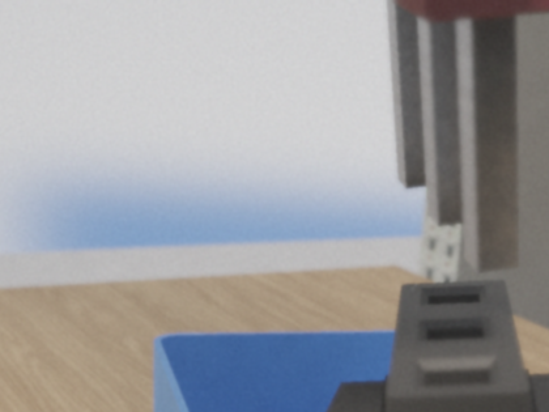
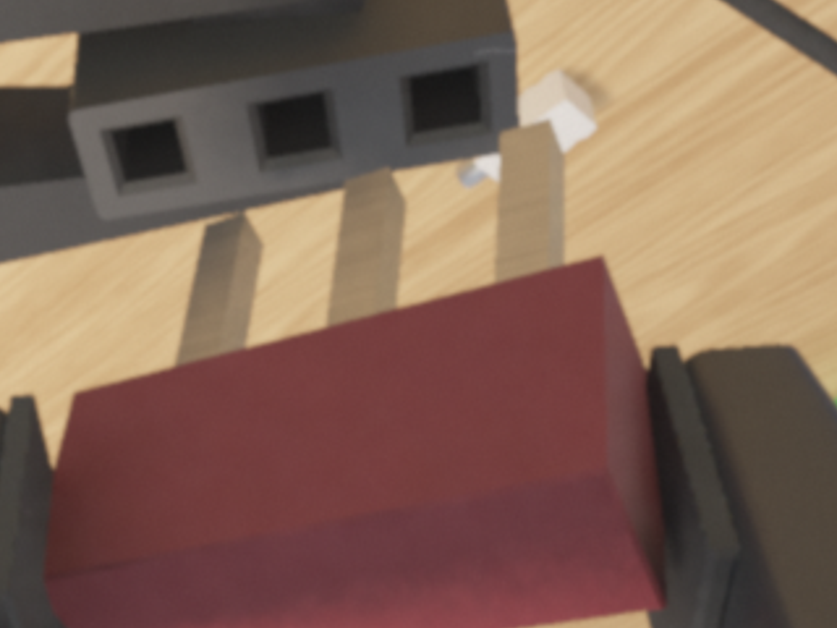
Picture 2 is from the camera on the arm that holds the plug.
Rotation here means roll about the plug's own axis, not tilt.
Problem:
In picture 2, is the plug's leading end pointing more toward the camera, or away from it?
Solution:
Away
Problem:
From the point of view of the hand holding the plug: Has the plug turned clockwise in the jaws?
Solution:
No
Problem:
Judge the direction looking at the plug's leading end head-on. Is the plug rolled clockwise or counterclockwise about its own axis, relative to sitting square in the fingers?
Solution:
Clockwise
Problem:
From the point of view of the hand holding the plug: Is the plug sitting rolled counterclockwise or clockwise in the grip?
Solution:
Counterclockwise
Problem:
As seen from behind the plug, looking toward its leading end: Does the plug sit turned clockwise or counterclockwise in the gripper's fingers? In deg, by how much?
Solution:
20.6 degrees counterclockwise
